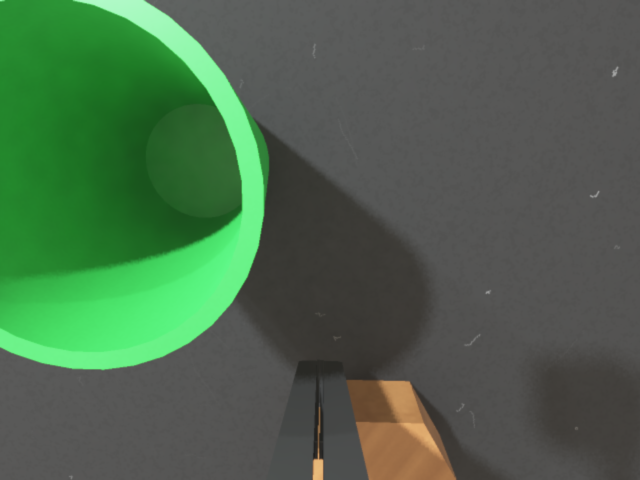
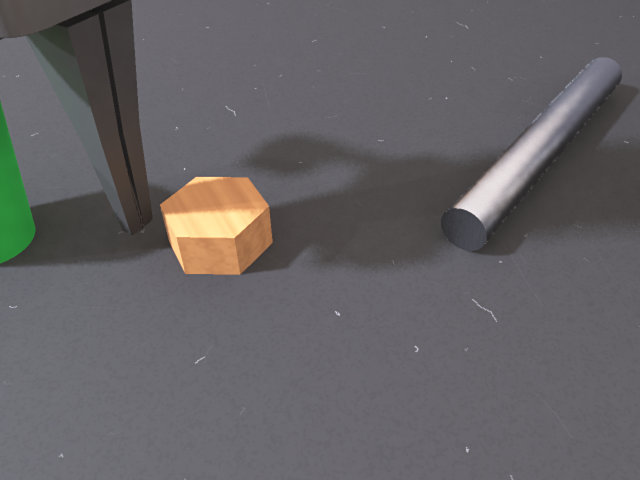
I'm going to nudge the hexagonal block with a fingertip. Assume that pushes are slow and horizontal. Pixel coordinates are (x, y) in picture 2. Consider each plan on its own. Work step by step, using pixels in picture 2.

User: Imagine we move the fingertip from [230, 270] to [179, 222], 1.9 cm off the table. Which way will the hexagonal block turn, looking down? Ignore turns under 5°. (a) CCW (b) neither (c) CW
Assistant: Center of mass: [217, 224]
Looking along the push, its line passes 1.8 cm left of the center of mass.
Pushing on the left turns it clockwise.
Answer: c

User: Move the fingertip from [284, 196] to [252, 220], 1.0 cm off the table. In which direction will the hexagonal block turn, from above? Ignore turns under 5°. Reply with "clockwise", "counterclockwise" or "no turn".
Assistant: Center of mass: [217, 224]
Looking along the push, its line passes 1.0 cm left of the center of mass.
Pushing on the left turns it clockwise.
Answer: clockwise

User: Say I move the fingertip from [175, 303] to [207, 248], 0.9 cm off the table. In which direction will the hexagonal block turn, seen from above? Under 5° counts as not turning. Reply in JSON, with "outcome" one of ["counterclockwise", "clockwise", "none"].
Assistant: Center of mass: [217, 224]
The line of the push goes through the center of mass.
That leaves almost no lever to turn it.
Answer: {"outcome": "none"}
